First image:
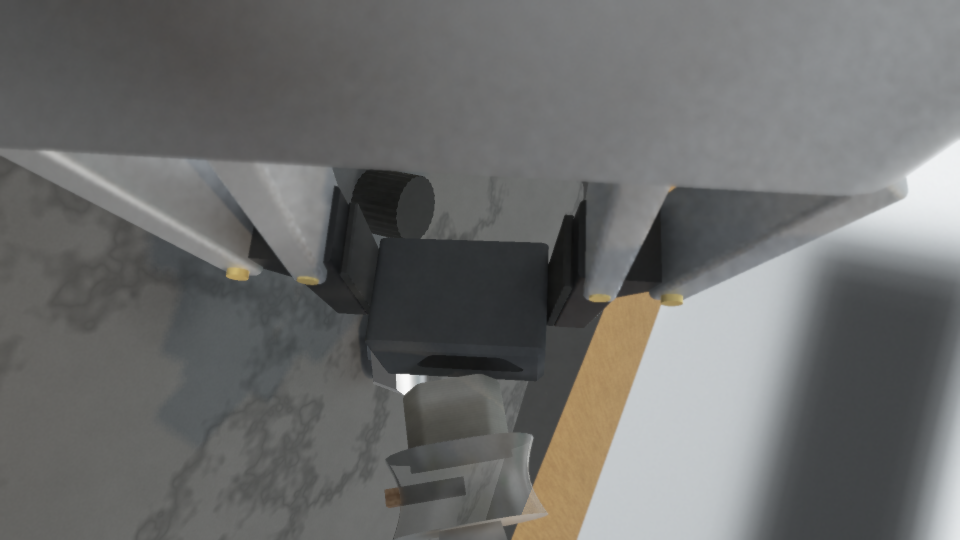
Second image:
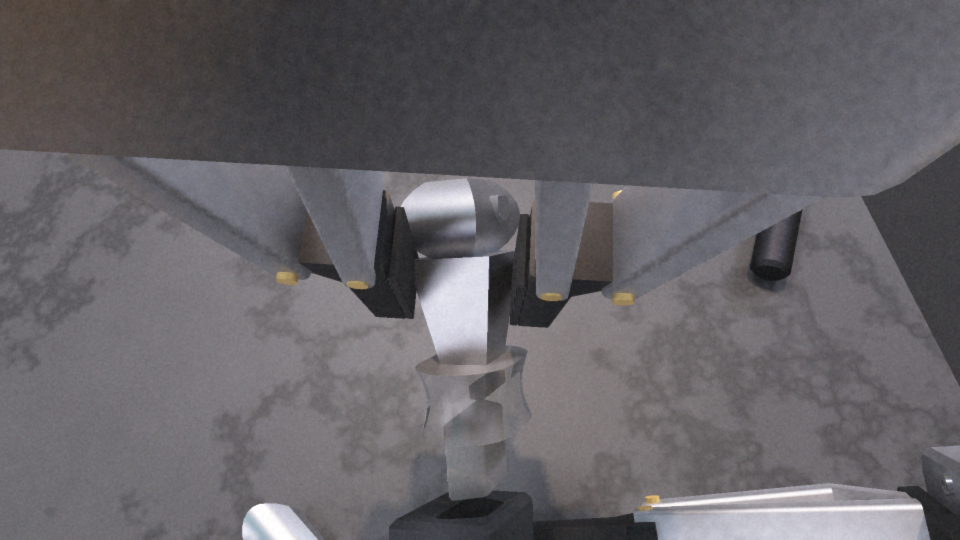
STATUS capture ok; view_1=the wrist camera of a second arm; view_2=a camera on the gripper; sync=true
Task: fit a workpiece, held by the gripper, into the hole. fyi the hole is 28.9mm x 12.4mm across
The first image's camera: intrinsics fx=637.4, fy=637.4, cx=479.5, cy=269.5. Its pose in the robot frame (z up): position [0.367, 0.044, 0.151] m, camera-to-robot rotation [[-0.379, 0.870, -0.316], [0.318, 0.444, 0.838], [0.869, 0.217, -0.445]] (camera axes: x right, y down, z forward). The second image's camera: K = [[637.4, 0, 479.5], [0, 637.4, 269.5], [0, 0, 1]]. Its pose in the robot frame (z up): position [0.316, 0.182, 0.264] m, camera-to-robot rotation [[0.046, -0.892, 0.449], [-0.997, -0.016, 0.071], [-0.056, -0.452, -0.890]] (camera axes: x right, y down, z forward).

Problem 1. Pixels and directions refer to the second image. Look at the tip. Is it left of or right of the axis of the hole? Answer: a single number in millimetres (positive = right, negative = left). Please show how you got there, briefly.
Tip at (482, 482), hole at (474, 507)
Gap along the axis ≈ 5.9 mm
Pushed straight in, it lands at (482, 504)
Its miss has a component of 8.2 px right
Scale that way ≈ 3.62 px/mm
Offset = 8.2 / 3.62 = 2.3 mm
Final answer: 2.3
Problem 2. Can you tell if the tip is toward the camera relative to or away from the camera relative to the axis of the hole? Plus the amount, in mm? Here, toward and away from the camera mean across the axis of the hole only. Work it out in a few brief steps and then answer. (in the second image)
The second image: tip at (482, 482), hole at (474, 507)
The first image: tip at (450, 383), hole at (468, 363)
Let g be the gap along the axis, d the offset away from the second image's camera, and s the offset to the right in the second image
s ≈ 2.3 mm
In the second image it looks 6.5 mm out along the axis: 0.98 g + 0.21 d = 6.5
In the first image it looks -4.3 mm across the axis (right is positive): -0.91 d - 0.42 s = -4.3
Solving: g = 5.8 mm, d = 3.7 mm
Final answer: Away, 3.7 mm
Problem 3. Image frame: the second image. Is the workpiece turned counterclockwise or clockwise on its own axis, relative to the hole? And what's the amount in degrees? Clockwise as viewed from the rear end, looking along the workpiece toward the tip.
Clockwise, 4 deg
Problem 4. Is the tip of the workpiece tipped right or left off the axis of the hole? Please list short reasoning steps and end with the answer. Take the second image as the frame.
Tip at (482, 482)
50 mm back along its center line: (469, 306)
If it were straight, that would be at (481, 305)
The difference has a component of 11.7 px left
At about 3.53 px/mm, that's 11.7 / 3.53 = 3.3 mm
Its rear end leans asin(3.3 / 50) = 4° that way, so its tip points right
Final answer: Right
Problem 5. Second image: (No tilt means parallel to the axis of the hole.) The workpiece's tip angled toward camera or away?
away
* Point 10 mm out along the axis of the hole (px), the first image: (465, 400)
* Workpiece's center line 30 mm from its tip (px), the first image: (467, 503)
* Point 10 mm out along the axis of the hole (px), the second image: (474, 470)
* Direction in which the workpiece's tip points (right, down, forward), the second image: [0.07, 0.99, 0.08]
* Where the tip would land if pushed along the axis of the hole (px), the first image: (452, 361)
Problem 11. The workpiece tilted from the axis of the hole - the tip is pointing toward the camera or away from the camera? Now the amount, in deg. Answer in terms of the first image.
Away, 2 deg
